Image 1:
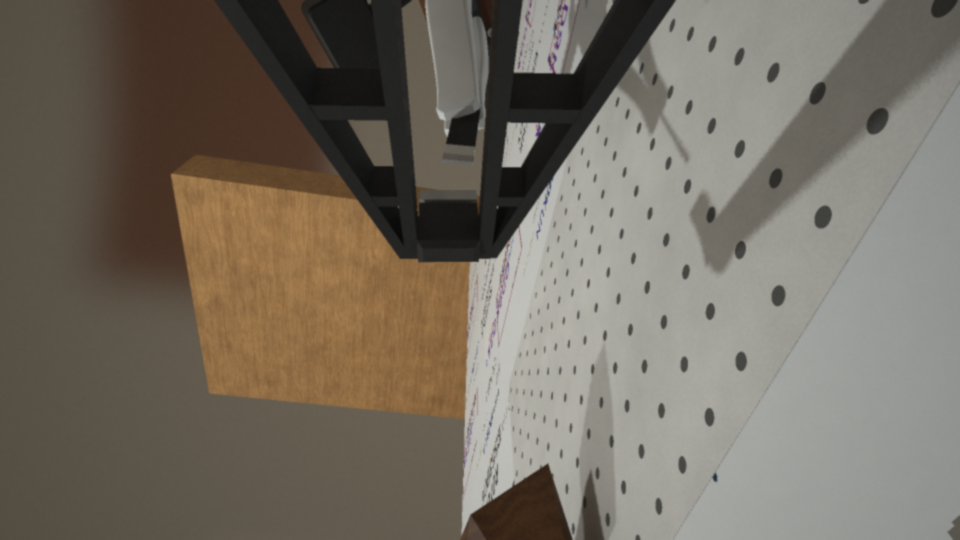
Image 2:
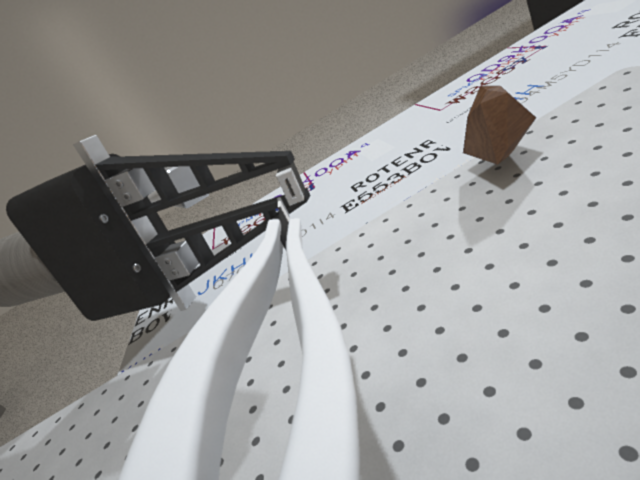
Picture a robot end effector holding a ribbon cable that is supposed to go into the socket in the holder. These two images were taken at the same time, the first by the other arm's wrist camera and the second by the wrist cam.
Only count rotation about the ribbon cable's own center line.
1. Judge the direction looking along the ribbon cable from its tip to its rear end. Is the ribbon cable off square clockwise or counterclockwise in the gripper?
clockwise
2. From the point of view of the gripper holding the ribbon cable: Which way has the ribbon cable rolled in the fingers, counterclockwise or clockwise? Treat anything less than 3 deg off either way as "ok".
counterclockwise
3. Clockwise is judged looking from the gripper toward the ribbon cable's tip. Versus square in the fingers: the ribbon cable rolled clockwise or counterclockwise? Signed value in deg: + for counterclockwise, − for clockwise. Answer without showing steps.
21
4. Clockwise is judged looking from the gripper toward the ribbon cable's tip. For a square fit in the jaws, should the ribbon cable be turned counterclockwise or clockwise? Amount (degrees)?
clockwise, 21 deg
